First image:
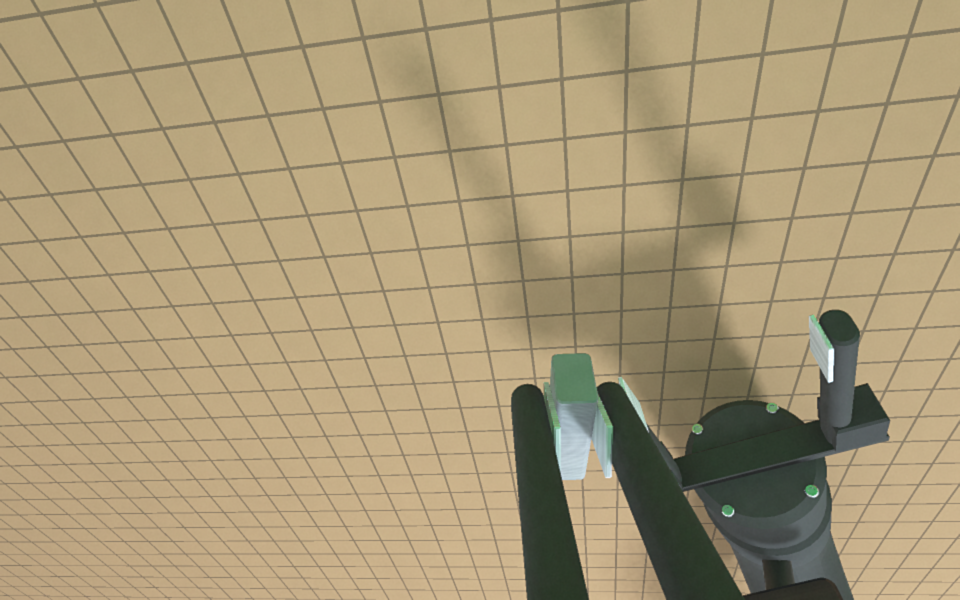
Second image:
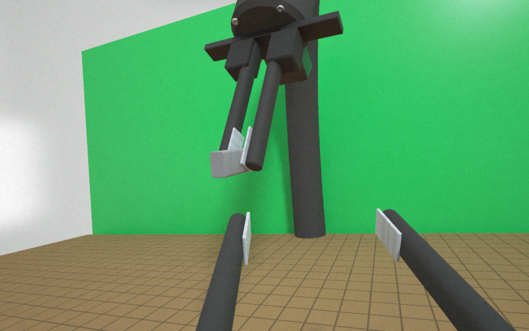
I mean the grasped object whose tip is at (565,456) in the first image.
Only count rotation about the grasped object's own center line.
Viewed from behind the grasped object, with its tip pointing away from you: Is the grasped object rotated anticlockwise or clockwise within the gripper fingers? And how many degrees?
0.0 degrees
